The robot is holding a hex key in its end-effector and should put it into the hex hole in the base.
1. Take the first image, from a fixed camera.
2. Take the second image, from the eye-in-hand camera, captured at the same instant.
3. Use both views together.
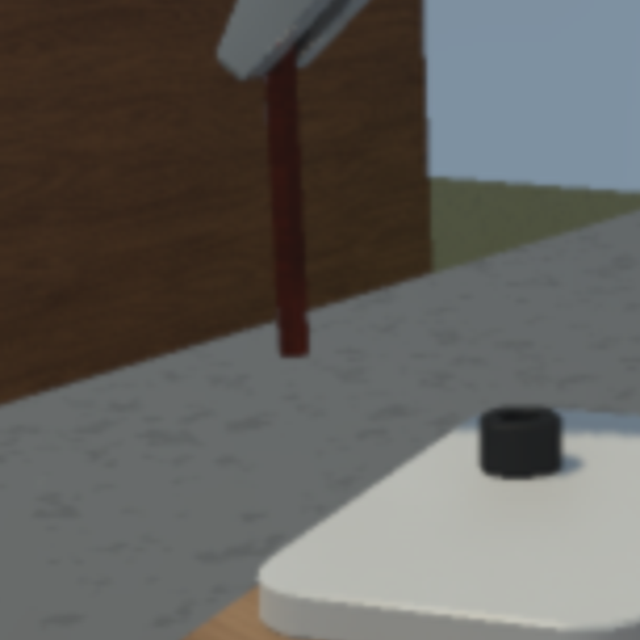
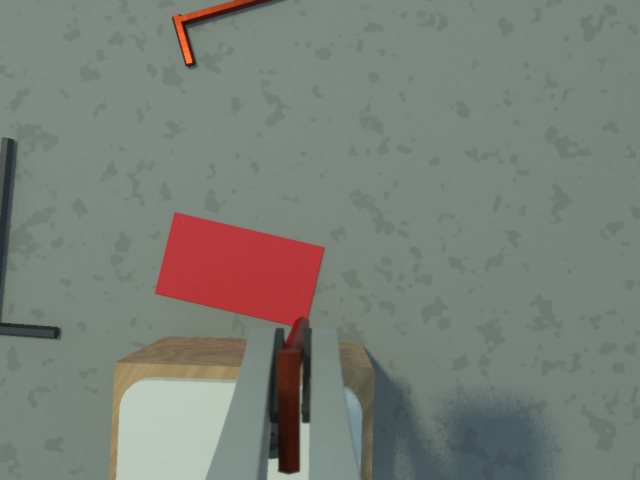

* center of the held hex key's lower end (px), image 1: (294, 354)
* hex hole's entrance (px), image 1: (520, 415)
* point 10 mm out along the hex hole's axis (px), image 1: (518, 333)
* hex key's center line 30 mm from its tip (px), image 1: (282, 121)
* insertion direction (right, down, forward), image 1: [0.03, 0.98, 0.20]
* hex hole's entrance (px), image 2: (271, 442)
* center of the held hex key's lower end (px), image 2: (302, 323)
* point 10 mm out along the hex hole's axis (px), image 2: (267, 455)
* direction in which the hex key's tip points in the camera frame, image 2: [0.01, 0.03, 1.00]
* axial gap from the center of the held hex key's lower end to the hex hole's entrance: 3.4 mm
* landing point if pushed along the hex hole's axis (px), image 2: (302, 322)
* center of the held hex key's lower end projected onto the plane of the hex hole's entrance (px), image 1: (295, 380)

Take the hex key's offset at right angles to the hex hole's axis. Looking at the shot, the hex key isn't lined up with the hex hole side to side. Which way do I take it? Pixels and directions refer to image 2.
Left

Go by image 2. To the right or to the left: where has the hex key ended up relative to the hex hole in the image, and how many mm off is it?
To the right, 8.9 mm

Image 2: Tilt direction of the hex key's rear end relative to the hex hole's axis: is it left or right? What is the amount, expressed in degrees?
left, 1°

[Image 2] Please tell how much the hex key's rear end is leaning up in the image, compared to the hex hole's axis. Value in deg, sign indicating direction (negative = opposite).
0

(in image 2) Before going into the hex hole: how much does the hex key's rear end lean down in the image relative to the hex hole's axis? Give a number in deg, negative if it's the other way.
0

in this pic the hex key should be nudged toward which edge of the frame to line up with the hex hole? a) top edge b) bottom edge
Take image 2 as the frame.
b

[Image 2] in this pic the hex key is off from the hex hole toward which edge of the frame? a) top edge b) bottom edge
a
